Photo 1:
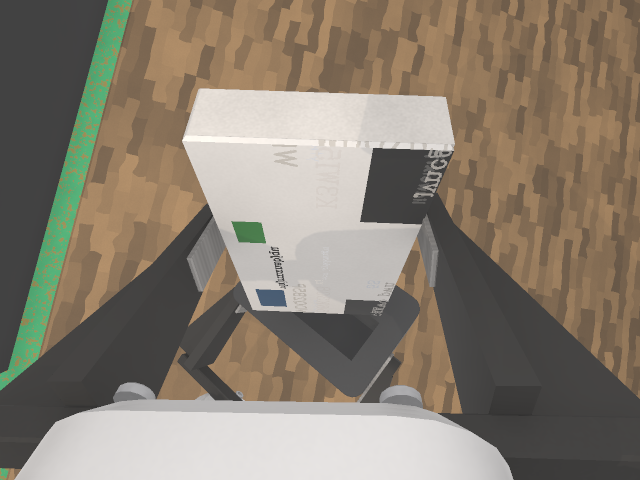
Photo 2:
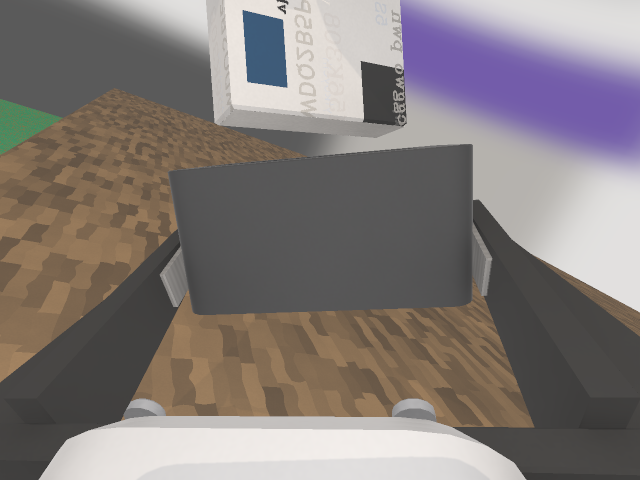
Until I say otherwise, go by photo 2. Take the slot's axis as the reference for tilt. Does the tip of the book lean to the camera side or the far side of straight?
It leans to the camera side, by 11°.
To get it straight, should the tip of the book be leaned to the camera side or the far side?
Lean it 11° to the far side.
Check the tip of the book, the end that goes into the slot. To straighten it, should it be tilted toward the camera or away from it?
Away from it
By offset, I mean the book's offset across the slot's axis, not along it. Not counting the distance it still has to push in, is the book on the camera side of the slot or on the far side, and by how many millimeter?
On the far side, 1.8 mm.
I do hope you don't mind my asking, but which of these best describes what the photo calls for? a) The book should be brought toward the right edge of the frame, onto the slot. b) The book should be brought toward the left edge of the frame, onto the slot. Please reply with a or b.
b
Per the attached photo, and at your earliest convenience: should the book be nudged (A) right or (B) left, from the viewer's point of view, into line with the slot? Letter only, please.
B
